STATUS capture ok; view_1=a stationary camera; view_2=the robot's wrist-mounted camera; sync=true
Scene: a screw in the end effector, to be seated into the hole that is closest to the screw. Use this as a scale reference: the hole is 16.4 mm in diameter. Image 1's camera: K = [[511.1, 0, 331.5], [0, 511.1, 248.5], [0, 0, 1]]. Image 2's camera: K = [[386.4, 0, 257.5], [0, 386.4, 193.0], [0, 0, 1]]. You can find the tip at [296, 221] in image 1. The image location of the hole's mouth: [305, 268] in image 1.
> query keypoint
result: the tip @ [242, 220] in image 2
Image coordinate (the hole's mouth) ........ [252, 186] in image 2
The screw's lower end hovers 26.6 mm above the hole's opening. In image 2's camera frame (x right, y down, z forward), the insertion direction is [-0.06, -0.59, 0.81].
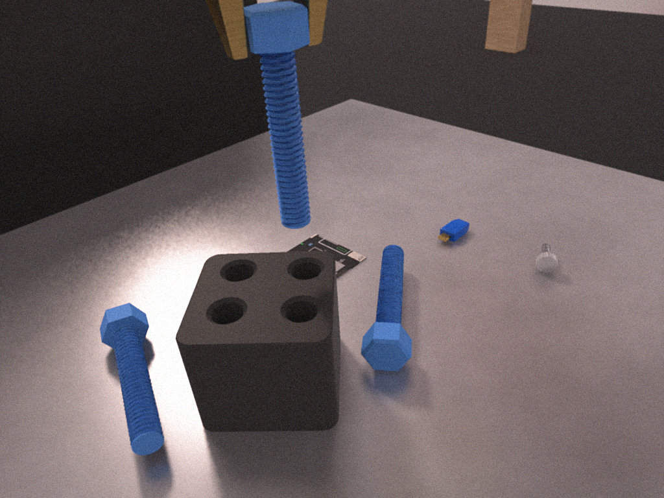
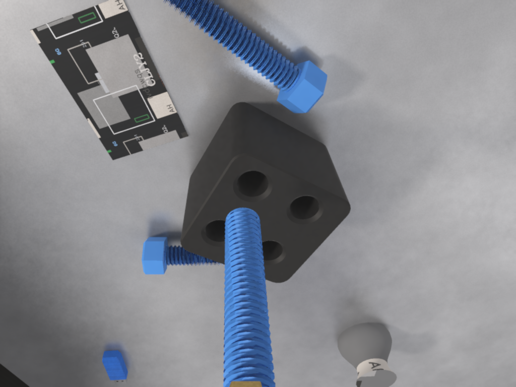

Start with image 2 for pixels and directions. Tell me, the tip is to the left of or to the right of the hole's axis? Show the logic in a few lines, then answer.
Tip at [242, 220], hole at [252, 186]
Gap along the axis ≈ 26.6 mm
Pushed straight in, it lands at [241, 186]
Its miss has a component of 11.7 px left
Scale that way ≈ 1.95 px/mm
Offset = 11.7 / 1.95 = 6.0 mm
Answer: Left
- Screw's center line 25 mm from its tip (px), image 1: [291, 178]
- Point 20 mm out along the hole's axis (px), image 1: [302, 237]
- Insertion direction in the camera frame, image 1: [0.06, 0.82, 0.57]
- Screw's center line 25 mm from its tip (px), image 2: [244, 259]
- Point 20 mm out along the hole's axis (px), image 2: [254, 210]
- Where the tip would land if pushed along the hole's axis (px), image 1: [300, 262]
